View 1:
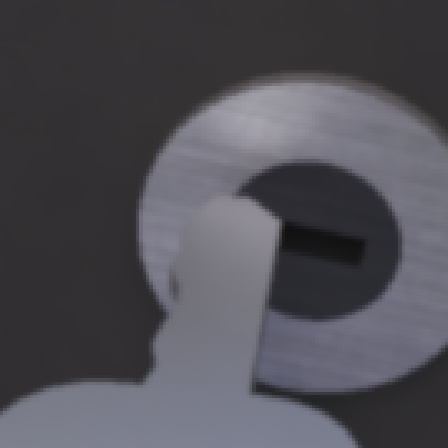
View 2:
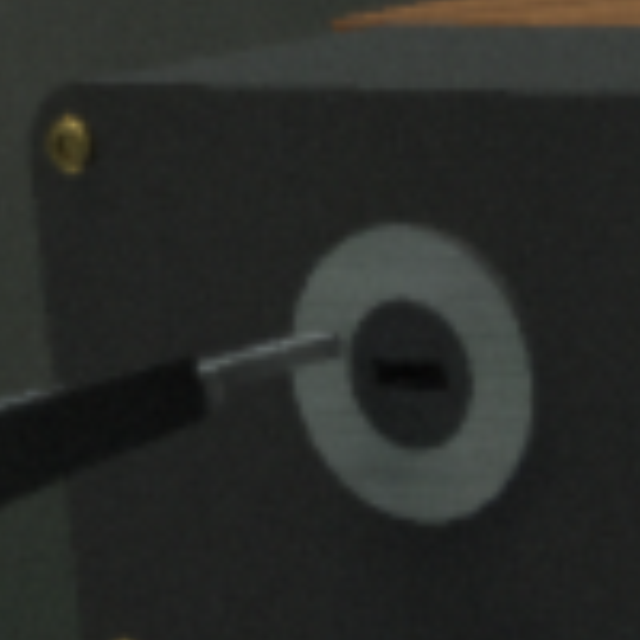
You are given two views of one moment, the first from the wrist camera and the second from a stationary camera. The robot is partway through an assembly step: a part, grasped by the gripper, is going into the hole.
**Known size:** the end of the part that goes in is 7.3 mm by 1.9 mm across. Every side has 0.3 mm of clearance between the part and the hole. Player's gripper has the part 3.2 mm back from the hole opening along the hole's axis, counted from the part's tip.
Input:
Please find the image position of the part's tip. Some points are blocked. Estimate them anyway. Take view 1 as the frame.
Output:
(233, 208)
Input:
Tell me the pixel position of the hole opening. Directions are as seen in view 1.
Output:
(311, 241)
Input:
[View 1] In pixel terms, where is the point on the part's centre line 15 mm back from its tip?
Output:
(207, 321)
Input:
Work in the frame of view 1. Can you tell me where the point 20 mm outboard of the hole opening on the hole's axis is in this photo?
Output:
(275, 395)
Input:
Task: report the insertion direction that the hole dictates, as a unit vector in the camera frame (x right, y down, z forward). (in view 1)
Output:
[0.14, -0.36, 0.92]
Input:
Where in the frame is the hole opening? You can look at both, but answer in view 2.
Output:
(410, 375)
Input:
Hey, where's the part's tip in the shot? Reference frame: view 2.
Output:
(328, 342)
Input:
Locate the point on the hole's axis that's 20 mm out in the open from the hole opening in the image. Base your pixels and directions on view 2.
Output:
(263, 414)
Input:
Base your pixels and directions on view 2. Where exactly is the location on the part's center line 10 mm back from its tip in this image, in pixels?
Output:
(258, 362)
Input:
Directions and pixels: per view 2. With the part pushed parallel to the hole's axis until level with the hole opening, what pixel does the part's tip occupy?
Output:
(352, 336)
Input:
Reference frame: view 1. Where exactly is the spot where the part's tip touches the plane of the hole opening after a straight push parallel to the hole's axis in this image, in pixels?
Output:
(239, 187)
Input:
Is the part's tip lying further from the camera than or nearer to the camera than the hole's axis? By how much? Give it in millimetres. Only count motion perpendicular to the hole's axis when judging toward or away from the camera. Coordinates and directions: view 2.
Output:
5.0 mm further
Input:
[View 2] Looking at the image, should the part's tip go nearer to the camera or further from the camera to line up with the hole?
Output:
Nearer
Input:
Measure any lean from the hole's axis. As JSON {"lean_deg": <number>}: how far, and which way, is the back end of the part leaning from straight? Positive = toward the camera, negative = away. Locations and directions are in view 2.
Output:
{"lean_deg": 2}
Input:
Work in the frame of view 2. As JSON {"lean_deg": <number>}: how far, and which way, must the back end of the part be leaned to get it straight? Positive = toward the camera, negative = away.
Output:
{"lean_deg": -2}
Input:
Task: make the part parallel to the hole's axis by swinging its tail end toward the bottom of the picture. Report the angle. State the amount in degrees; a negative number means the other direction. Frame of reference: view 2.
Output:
-1
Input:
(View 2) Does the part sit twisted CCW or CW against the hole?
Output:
It sits twisted 8° CCW.
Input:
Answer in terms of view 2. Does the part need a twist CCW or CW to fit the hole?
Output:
It needs an 8° twist CW.
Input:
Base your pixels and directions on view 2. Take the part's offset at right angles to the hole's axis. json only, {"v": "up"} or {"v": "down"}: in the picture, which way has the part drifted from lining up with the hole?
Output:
{"v": "up"}
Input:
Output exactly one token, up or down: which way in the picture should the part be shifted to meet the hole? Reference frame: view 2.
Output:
down
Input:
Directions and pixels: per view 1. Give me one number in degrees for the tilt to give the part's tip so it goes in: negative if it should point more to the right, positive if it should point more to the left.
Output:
-2°
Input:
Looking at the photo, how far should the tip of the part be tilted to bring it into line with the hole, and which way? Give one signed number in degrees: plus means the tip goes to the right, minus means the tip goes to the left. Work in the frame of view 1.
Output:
2°
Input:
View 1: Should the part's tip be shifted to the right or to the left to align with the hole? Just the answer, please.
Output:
Right
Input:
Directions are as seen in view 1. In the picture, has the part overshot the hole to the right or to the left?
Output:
It has overshot to the left.
